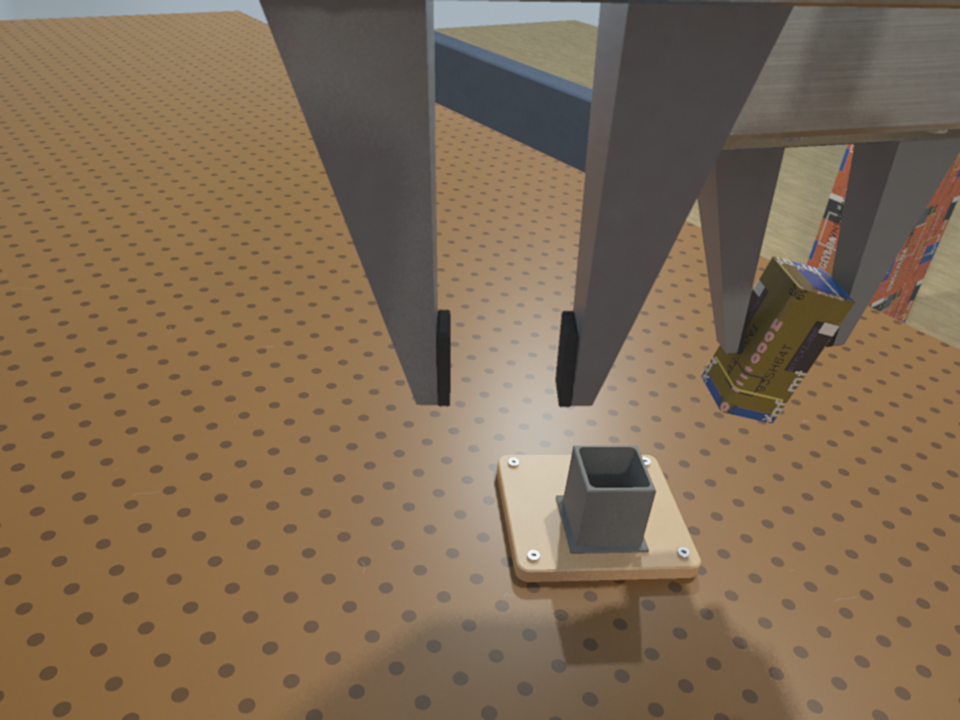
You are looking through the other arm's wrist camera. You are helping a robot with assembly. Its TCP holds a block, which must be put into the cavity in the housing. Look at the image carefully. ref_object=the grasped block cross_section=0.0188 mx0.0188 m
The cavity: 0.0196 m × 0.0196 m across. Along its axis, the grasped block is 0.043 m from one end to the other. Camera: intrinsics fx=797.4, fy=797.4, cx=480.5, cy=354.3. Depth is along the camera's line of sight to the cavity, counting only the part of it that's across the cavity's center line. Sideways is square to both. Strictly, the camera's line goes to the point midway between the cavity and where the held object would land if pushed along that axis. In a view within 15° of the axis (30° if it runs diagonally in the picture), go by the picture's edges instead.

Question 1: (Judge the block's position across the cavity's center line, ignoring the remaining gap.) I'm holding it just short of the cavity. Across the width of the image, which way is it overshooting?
To the right.
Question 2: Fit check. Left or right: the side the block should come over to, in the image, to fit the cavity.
Left
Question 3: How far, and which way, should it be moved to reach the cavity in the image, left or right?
30.1 mm left
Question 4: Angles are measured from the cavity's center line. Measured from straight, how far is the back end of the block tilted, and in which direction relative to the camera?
5°, away from the camera
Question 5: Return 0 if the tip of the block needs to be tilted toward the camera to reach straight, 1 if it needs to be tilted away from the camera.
1
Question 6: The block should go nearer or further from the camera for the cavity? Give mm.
Nearer, 12.1 mm.
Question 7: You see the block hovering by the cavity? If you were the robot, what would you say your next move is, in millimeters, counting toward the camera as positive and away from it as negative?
+12.1 mm
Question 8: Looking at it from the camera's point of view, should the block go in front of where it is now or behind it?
front
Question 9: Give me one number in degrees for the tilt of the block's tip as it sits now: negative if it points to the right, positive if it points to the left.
+13°
